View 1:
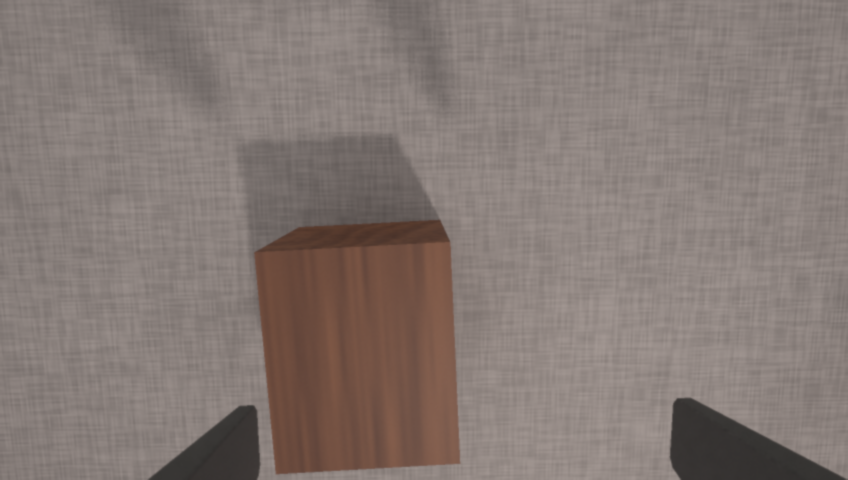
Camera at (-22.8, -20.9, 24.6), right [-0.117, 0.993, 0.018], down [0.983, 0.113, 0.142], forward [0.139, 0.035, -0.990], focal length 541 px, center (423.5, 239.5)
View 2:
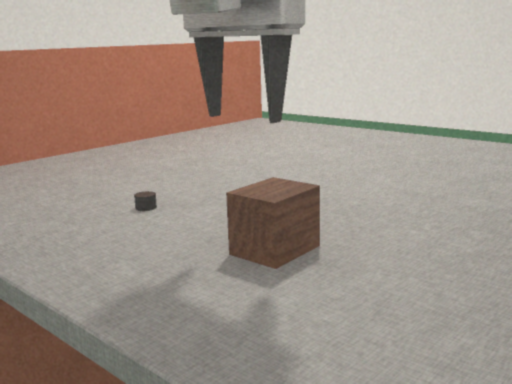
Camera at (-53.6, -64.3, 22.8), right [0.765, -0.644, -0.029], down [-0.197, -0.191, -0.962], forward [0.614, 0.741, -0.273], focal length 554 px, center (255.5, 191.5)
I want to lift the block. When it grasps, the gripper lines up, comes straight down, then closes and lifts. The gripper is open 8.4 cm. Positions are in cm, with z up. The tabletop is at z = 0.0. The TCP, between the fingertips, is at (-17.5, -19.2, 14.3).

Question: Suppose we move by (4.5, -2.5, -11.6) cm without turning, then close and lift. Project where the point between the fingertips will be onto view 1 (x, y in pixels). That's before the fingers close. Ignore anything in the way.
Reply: (369, 391)

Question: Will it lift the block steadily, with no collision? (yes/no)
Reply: yes
